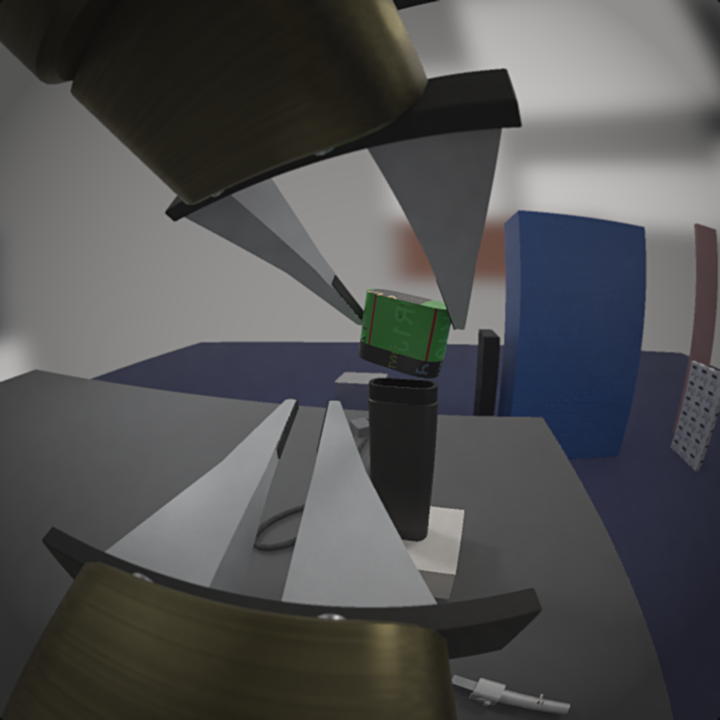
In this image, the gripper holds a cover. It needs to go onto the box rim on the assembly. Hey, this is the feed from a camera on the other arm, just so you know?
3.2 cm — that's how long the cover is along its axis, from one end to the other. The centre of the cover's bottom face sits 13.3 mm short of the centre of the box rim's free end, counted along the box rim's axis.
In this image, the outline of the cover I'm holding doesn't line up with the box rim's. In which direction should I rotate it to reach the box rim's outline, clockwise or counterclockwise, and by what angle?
Counterclockwise, 9.5°.

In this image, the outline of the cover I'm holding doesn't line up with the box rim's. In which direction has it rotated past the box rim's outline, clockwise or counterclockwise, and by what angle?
Clockwise, 9.5°.

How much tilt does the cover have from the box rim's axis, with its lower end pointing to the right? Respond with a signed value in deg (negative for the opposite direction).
-10.1

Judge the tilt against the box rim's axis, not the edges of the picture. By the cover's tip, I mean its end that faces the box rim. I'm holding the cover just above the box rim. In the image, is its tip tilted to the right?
No

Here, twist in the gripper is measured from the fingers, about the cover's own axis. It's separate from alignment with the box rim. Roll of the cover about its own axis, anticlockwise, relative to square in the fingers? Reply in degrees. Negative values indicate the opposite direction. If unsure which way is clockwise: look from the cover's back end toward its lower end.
-0.3

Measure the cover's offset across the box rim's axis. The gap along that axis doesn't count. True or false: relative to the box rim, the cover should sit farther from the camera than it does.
True

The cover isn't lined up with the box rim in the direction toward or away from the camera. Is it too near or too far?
Too near

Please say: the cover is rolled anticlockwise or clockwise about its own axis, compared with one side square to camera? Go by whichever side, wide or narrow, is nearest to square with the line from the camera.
Clockwise

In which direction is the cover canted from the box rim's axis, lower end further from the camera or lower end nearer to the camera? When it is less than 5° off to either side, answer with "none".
Further

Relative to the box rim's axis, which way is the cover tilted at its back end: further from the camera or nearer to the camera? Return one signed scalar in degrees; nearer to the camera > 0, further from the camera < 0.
+6.7

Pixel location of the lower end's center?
[398, 363]

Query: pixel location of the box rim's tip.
[402, 382]

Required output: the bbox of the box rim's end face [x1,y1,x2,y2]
[368, 377, 437, 389]

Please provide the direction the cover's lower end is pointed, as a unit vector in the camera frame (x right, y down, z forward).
[-0.12, 0.92, 0.37]

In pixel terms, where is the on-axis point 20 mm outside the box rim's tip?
[402, 344]

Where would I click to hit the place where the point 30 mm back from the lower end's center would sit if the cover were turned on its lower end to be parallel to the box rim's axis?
[397, 299]

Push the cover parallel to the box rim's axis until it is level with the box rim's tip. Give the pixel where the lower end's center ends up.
[398, 389]

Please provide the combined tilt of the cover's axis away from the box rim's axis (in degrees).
12.1°
